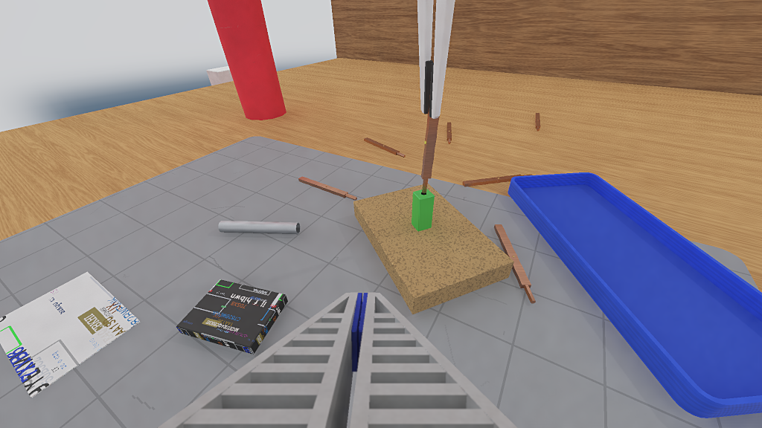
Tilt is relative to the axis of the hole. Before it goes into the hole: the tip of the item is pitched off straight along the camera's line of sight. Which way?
Away from the lens
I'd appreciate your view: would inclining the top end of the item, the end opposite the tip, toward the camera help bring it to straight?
No
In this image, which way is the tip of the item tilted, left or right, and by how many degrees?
Left, 2.1 degrees
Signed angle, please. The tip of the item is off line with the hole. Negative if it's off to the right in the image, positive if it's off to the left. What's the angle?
2.1°
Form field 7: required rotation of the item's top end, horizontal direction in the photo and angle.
Left, 2.1°
